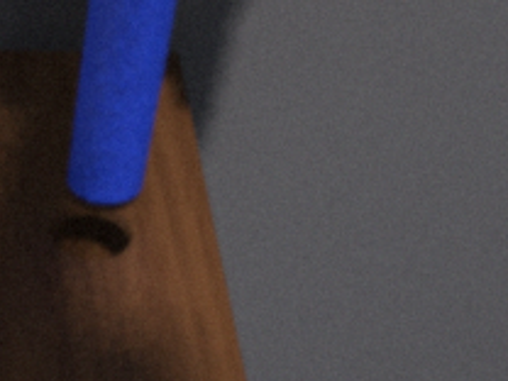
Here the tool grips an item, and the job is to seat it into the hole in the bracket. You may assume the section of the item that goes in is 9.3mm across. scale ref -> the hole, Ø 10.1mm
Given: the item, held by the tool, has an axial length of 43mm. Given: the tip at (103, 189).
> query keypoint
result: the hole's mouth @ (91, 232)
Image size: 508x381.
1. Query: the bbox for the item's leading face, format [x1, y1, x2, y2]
[74, 173, 133, 205]

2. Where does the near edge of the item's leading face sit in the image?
(100, 204)

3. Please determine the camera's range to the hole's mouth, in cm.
14.0 cm

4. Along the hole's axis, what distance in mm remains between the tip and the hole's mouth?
2 mm

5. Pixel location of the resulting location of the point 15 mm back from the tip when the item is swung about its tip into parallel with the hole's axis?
(124, 77)

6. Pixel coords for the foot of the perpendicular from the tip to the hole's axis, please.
(93, 219)

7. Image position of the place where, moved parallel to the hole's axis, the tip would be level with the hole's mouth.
(101, 201)

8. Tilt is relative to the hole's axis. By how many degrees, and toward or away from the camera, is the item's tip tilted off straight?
7 degrees, toward the camera.

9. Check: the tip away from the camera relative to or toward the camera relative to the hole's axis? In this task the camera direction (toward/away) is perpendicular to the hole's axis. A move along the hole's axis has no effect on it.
away

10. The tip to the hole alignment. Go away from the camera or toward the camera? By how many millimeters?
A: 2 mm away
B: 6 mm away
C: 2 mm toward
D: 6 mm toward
D
